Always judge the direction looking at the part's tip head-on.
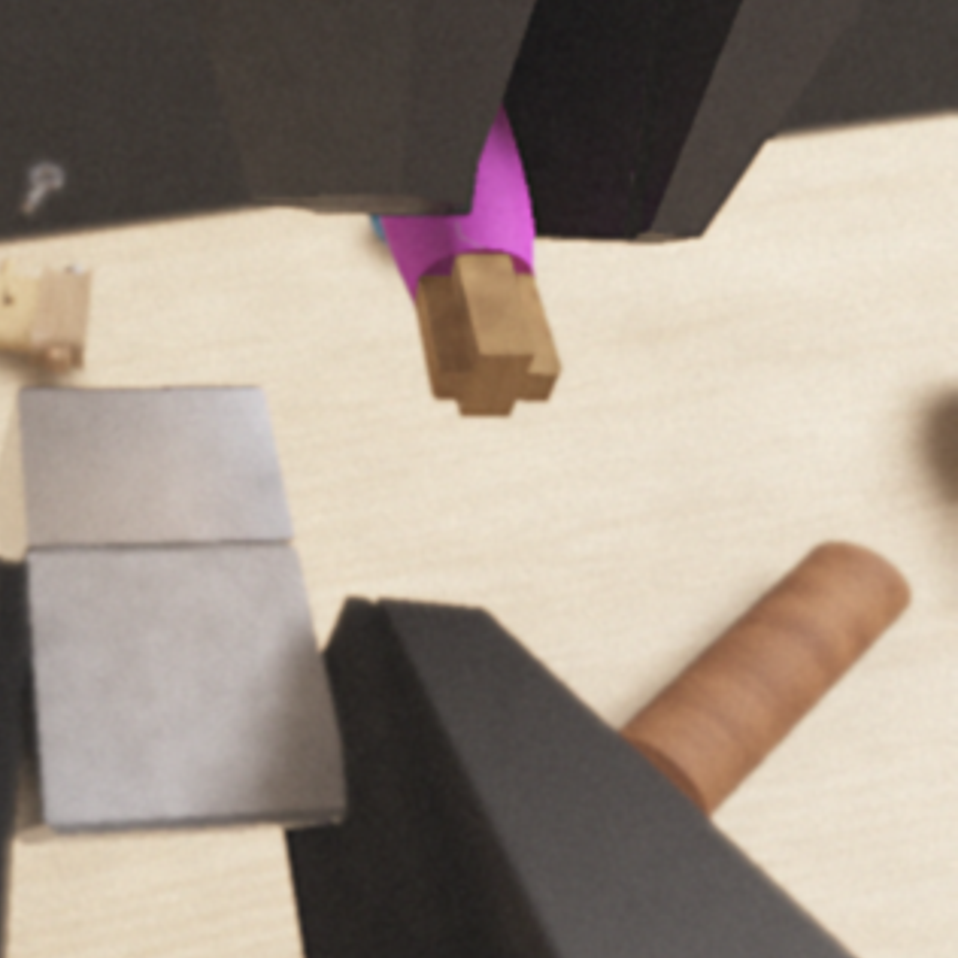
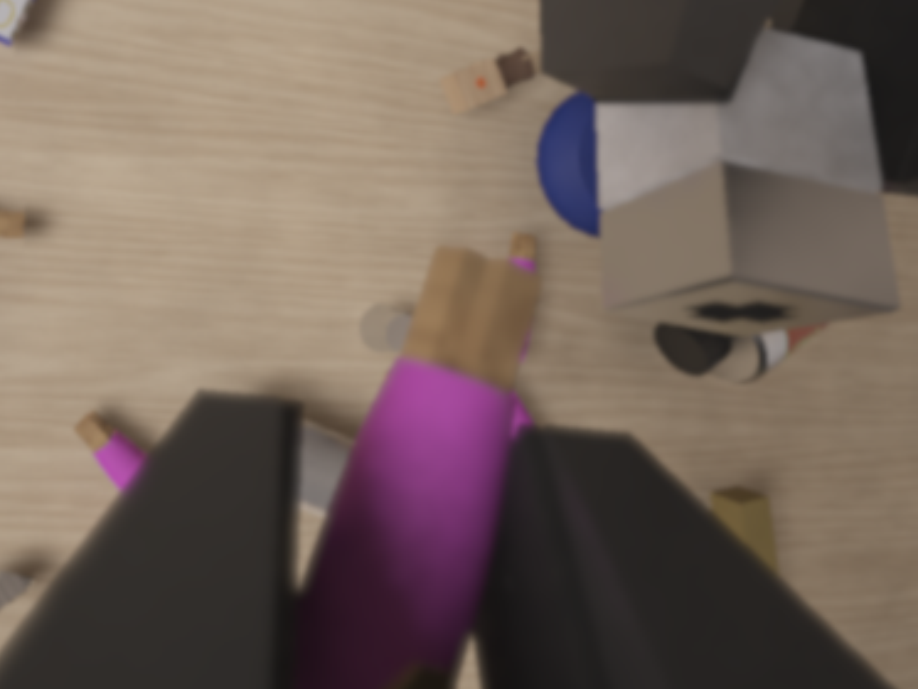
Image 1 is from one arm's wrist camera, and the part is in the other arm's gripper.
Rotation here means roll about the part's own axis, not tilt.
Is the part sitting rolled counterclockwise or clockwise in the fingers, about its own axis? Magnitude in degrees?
27 degrees counterclockwise
